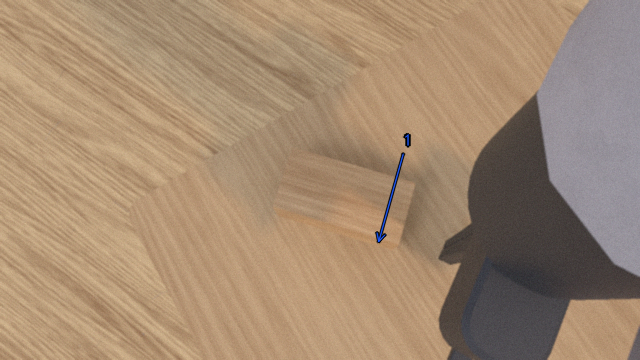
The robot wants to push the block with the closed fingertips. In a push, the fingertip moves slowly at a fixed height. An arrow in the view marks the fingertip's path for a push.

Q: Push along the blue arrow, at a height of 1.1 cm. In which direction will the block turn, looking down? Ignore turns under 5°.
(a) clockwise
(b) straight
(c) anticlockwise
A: a
